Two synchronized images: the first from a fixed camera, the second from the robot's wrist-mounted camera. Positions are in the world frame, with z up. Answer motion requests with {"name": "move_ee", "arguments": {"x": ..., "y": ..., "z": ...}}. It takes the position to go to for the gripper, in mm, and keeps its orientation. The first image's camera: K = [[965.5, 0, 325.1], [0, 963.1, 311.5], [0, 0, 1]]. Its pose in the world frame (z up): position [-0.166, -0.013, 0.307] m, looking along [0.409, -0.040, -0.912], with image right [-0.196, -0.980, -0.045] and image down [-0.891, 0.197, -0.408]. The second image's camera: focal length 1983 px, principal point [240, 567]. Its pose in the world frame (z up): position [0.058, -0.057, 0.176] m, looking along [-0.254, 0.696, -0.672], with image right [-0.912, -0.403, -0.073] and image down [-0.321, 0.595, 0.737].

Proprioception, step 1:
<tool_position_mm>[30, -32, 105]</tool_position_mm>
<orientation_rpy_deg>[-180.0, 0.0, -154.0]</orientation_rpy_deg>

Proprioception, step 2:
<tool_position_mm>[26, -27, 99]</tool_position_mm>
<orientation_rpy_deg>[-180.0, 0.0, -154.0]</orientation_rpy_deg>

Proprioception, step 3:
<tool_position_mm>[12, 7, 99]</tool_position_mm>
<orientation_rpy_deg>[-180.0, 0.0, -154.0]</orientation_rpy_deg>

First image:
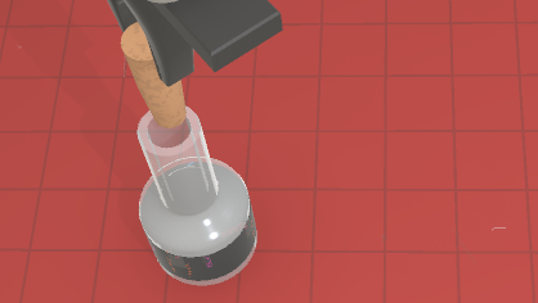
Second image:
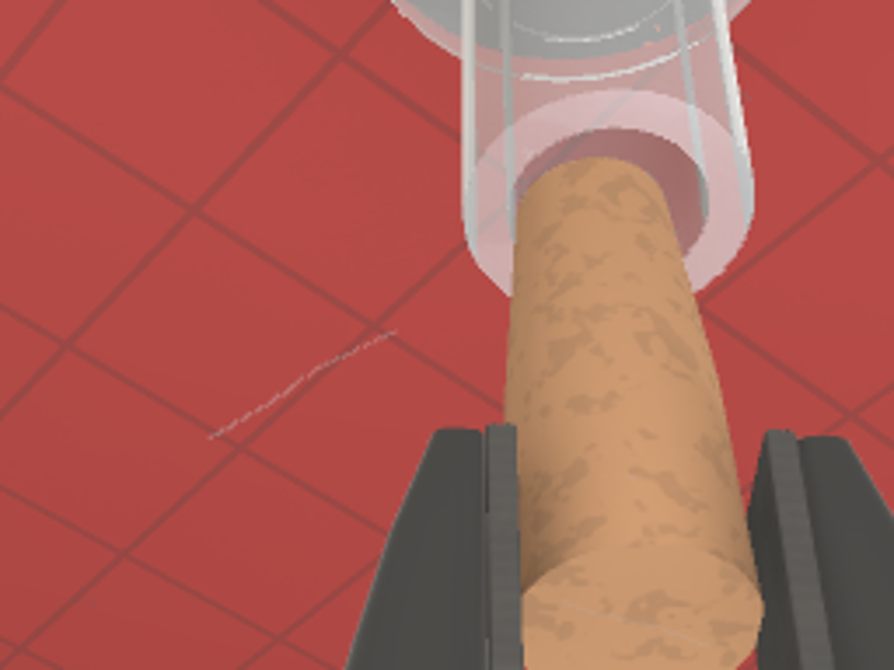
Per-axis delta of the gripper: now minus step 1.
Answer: [-18, 39, -6]
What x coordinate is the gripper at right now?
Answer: 12
